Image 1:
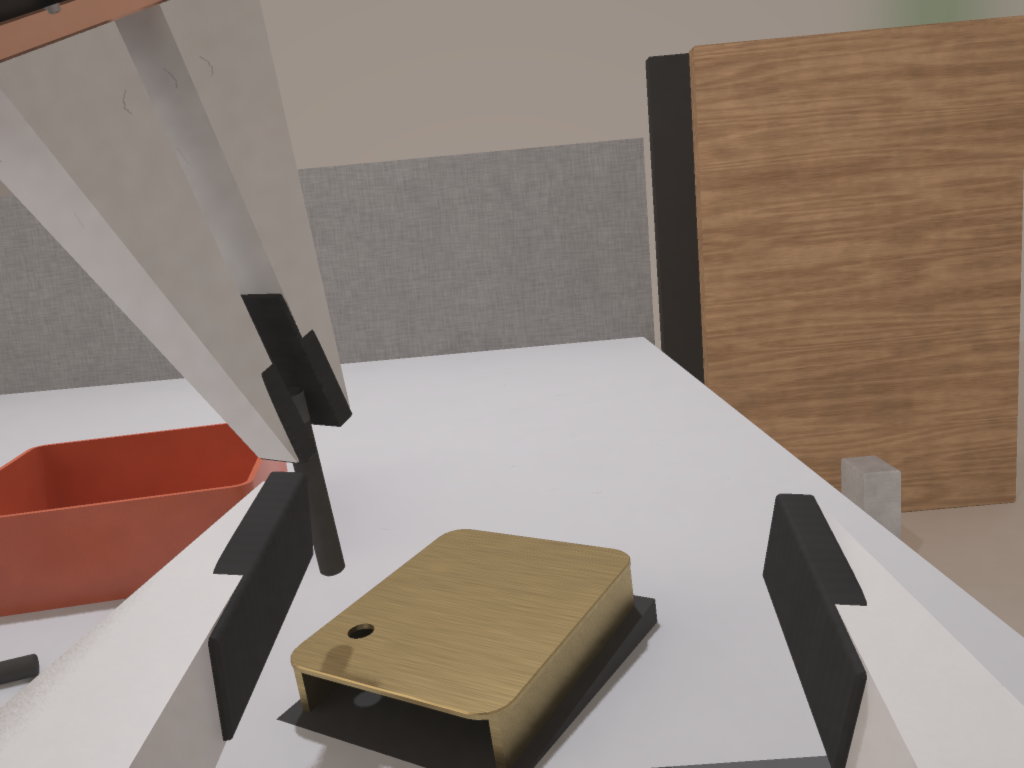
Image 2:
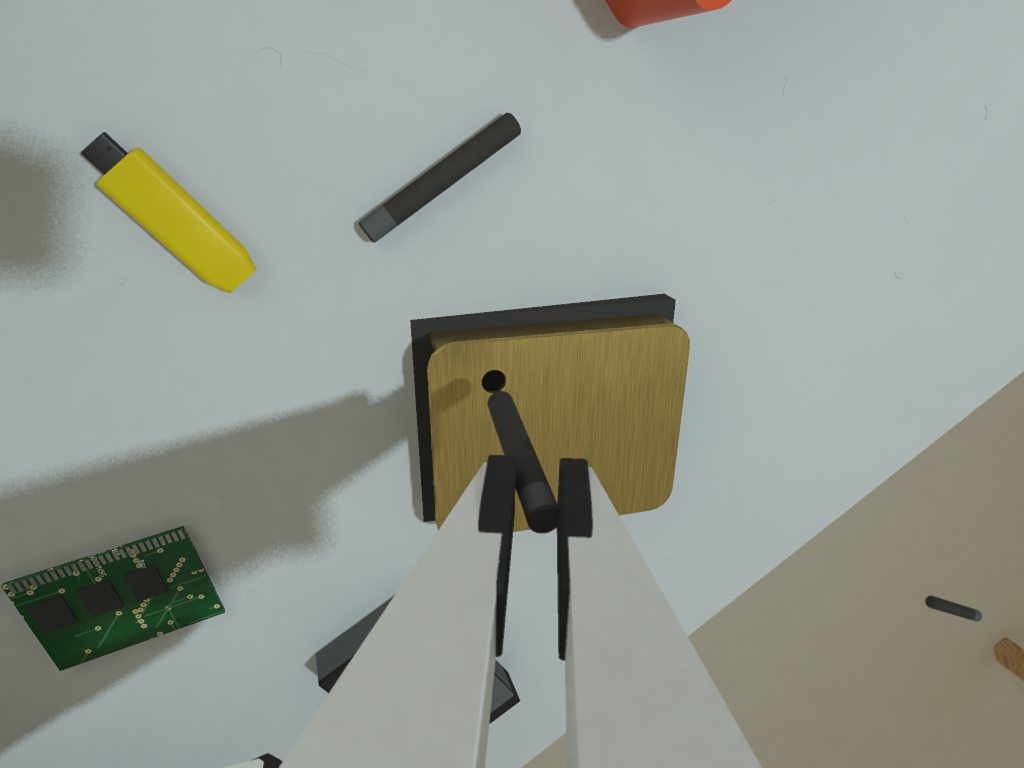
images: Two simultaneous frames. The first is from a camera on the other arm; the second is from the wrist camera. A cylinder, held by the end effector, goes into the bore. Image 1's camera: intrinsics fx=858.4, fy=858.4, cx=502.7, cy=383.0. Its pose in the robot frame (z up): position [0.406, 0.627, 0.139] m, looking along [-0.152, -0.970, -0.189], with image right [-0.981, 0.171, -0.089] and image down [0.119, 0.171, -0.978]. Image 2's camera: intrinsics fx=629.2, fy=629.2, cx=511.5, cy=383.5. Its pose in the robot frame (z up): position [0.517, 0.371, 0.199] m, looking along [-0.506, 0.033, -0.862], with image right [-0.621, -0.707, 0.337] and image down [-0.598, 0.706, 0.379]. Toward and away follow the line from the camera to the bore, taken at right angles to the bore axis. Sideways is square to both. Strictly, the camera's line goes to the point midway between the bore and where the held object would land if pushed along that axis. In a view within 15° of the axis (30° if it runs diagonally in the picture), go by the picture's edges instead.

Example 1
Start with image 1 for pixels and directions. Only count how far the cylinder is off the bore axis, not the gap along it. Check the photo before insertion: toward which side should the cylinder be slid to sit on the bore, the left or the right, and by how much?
The right, 4.3 mm
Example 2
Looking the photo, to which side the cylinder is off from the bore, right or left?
Left
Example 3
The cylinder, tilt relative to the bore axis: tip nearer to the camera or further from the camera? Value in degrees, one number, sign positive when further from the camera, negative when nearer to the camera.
4
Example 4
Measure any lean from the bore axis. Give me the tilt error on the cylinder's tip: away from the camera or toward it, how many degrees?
Away from the camera, 4°
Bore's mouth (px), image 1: [360, 631]
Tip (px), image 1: [333, 570]
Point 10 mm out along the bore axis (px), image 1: [354, 601]
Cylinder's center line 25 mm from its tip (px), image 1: [314, 494]
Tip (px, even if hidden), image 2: [499, 401]
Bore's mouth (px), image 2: [493, 381]
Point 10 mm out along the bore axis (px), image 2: [501, 393]
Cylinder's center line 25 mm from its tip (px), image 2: [516, 445]
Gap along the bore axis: 21.6 mm
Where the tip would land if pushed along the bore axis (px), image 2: [484, 373]
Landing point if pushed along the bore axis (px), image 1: [346, 634]
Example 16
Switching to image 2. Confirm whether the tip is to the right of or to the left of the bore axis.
Left
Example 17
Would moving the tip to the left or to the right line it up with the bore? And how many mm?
1.5 mm right
